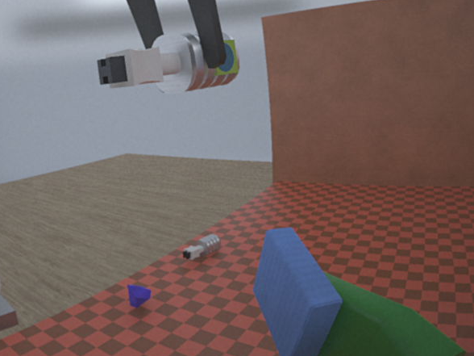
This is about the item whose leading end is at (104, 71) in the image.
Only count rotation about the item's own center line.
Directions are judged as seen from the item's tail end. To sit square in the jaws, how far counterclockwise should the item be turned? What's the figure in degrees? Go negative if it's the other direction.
-15
